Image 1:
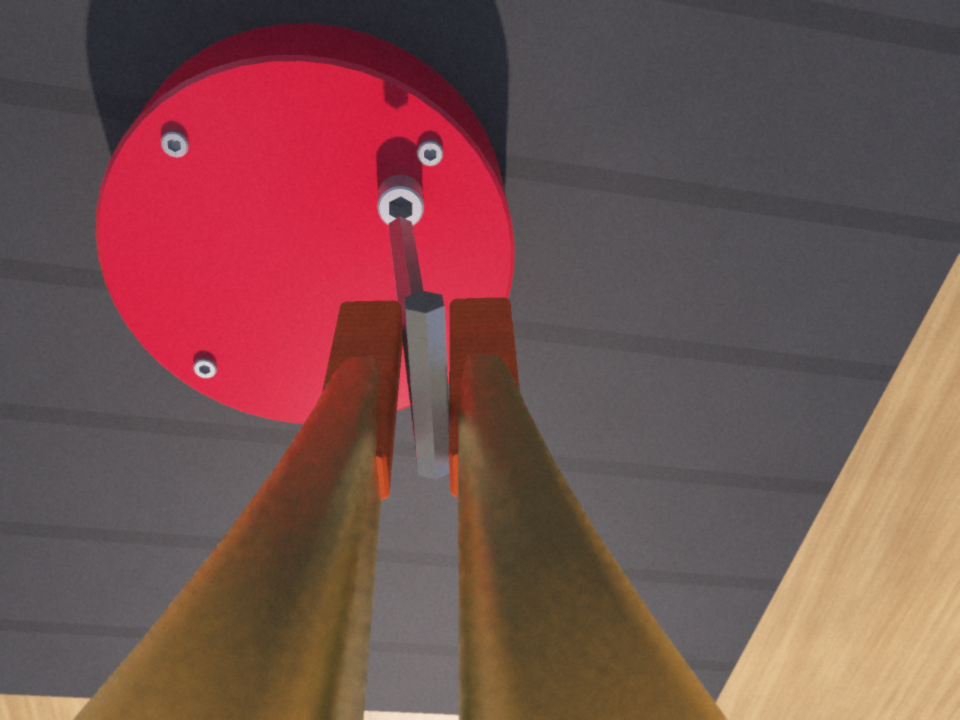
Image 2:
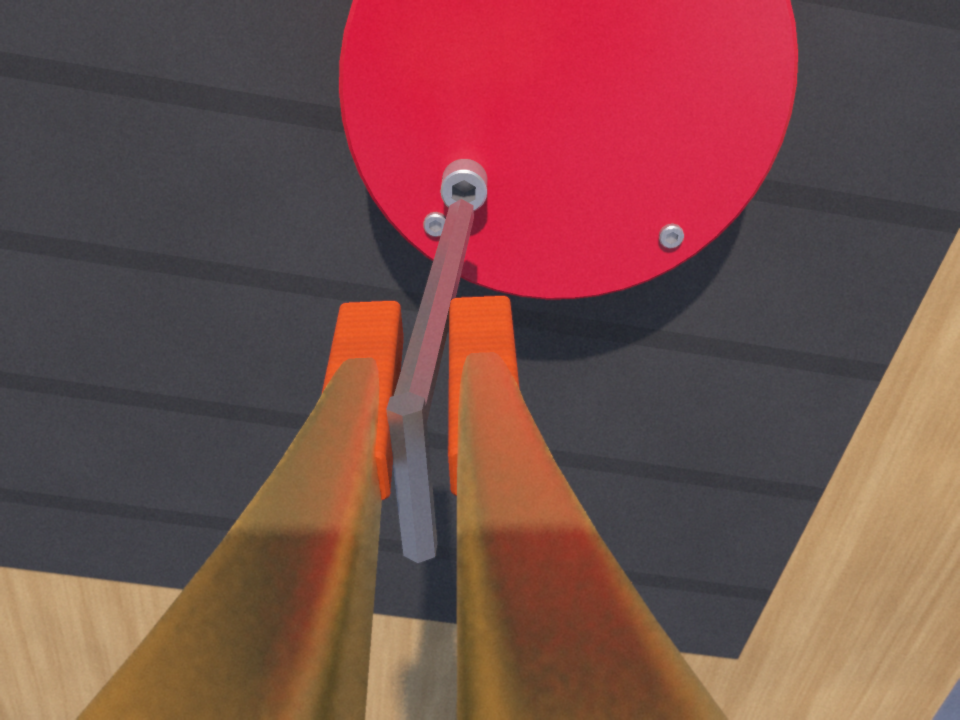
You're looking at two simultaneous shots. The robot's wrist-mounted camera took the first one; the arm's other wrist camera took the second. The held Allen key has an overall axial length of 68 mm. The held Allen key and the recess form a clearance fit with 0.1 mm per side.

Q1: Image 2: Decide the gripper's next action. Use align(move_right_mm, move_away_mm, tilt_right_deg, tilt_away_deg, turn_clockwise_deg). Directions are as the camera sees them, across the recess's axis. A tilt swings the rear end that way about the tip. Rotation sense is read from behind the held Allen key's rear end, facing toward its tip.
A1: align(0.0, 0.0, 4, 0, 5)
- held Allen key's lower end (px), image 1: (400, 227)
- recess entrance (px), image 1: (400, 208)
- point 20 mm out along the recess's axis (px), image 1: (400, 255)
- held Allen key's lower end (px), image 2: (462, 210)
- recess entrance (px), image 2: (463, 192)
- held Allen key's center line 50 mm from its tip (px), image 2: (424, 354)
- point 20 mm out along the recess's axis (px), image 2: (459, 237)
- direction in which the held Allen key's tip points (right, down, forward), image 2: [0.09, -0.55, 0.83]
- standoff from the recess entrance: 8.6 mm
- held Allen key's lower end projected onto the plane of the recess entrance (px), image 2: (463, 192)
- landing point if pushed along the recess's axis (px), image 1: (400, 208)
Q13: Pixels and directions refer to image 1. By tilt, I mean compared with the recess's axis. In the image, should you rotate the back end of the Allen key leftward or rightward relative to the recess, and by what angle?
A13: Leftward, 4°
